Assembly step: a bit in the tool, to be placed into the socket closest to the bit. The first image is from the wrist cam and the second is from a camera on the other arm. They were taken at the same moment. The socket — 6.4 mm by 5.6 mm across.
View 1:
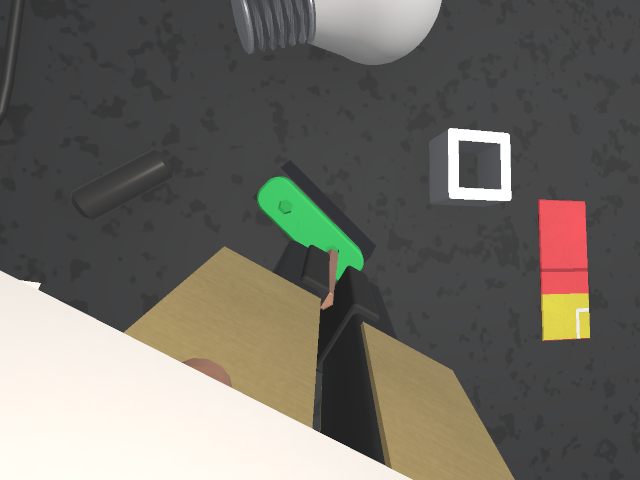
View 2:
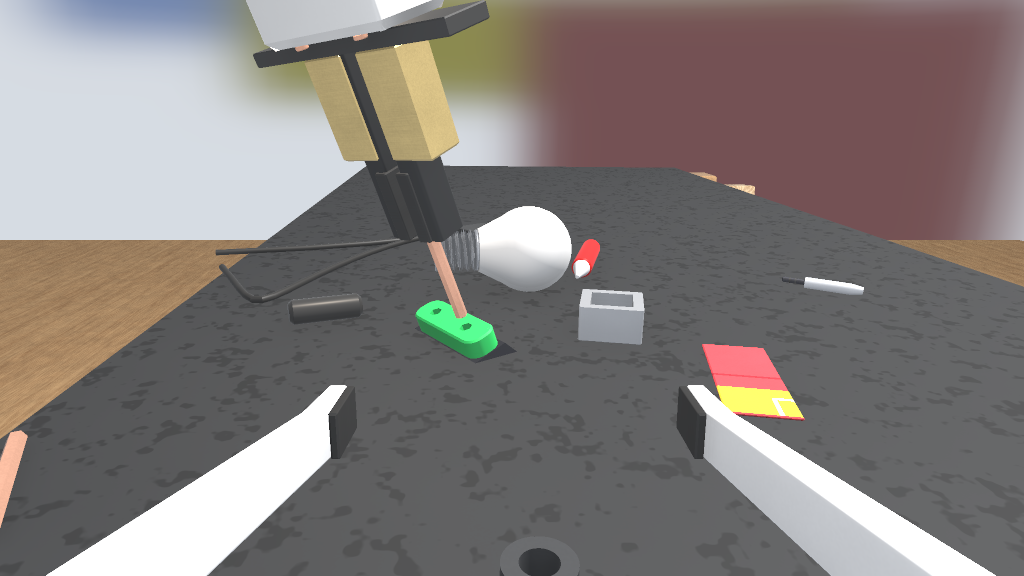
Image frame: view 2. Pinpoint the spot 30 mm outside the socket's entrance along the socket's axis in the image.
[446, 272]

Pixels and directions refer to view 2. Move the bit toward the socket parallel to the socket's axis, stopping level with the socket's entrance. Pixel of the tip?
[465, 326]

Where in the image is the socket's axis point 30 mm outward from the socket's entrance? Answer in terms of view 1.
[331, 271]

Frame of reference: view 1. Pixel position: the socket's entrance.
[331, 252]

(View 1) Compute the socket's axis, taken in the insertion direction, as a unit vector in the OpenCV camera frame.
[0.03, -0.20, 0.98]

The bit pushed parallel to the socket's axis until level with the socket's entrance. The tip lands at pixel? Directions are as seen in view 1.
[331, 252]

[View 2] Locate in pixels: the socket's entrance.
[465, 326]

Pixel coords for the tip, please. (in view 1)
[331, 255]

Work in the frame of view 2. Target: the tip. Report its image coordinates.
[461, 315]

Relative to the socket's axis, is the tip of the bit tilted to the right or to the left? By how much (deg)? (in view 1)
2° right

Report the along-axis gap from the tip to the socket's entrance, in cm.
0.6

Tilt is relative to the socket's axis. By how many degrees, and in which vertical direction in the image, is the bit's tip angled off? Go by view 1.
2° down

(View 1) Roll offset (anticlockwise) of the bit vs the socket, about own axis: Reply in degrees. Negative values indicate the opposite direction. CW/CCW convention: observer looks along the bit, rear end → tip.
15

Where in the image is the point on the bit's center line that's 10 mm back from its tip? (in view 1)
[330, 260]

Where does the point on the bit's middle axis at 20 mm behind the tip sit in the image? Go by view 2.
[447, 278]

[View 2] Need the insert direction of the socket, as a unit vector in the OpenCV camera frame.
[0.26, 0.84, 0.47]
